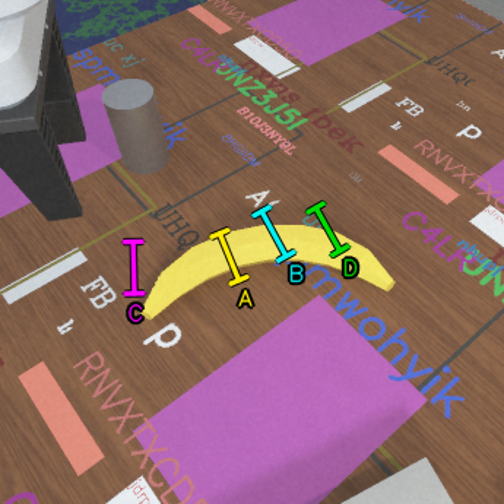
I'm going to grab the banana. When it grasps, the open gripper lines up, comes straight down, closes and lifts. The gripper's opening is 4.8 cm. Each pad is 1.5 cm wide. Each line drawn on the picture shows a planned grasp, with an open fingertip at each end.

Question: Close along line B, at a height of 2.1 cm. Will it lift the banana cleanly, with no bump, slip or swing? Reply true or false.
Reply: false
